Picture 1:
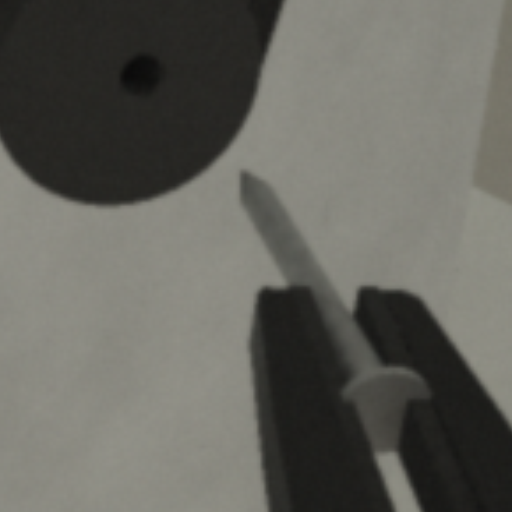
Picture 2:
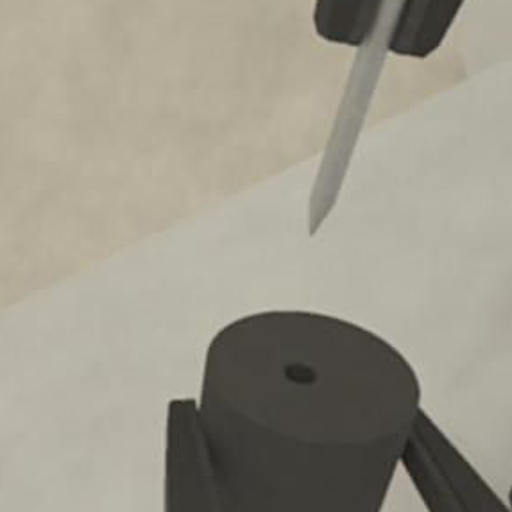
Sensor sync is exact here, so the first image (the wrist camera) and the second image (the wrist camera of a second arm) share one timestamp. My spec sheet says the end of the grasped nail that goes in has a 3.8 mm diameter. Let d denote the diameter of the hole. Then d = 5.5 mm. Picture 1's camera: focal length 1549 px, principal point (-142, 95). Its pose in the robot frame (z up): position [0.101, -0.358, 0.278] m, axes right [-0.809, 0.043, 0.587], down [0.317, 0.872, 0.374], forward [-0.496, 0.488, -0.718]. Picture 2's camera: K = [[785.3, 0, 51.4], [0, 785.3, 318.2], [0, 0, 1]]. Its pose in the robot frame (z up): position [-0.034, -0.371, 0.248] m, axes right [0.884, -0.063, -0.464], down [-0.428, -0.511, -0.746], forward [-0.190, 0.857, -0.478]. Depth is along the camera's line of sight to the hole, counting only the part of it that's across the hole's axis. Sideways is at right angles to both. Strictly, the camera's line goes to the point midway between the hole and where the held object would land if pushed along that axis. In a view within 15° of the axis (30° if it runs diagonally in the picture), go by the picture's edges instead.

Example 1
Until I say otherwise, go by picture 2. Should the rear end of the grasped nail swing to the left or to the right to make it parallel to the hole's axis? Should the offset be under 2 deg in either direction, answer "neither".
Left
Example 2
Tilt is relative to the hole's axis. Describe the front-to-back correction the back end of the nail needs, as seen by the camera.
Leaning toward the camera
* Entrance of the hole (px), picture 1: (142, 76)
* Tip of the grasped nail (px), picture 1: (243, 172)
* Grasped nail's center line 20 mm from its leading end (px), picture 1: (297, 263)
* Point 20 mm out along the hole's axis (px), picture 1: (197, 143)
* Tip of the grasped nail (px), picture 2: (310, 235)
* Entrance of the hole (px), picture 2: (301, 372)
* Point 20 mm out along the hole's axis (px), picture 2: (324, 272)
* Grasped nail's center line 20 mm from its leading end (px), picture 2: (353, 107)
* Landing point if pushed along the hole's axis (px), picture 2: (281, 369)
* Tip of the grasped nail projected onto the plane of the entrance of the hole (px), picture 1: (165, 80)
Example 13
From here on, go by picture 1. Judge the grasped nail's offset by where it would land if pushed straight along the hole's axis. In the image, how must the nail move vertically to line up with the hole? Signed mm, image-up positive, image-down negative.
+0.8 mm
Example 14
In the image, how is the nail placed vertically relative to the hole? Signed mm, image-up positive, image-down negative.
-0.8 mm
